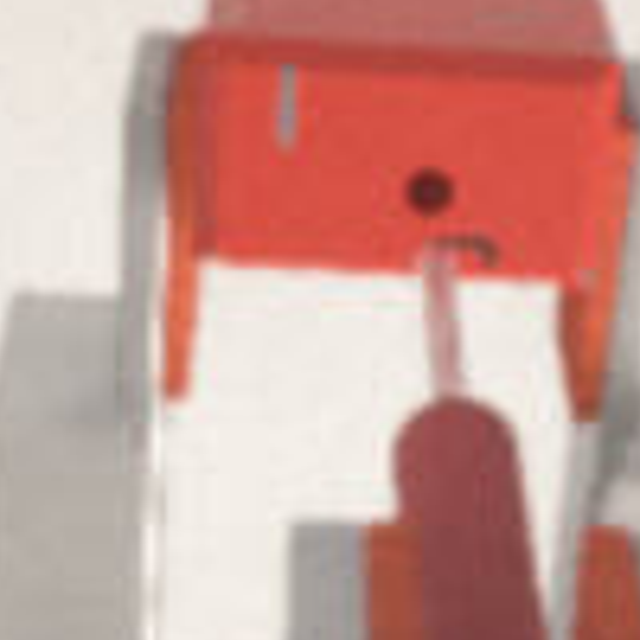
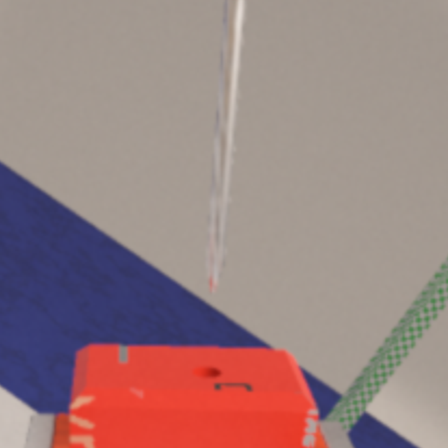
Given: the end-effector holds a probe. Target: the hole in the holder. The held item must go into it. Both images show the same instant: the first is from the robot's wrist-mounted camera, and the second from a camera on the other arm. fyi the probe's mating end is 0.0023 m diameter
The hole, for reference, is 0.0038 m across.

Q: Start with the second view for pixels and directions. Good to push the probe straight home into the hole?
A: Yes. It's lined up and straight, so push it straight in.
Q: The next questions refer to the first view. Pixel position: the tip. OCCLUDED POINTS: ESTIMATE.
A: (434, 244)
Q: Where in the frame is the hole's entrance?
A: (429, 192)
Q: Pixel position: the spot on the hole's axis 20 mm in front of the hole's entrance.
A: (439, 294)
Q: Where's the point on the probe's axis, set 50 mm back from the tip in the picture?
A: (468, 583)
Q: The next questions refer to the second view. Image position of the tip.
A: (213, 293)
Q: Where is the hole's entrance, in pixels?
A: (206, 372)
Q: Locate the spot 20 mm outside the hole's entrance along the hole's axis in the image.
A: (219, 215)
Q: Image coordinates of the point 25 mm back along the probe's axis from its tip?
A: (230, 71)
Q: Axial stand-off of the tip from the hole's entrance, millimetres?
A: 10.6 mm
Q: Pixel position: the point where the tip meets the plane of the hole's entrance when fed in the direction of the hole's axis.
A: (206, 372)
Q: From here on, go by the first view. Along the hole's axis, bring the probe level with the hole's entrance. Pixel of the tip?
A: (429, 192)
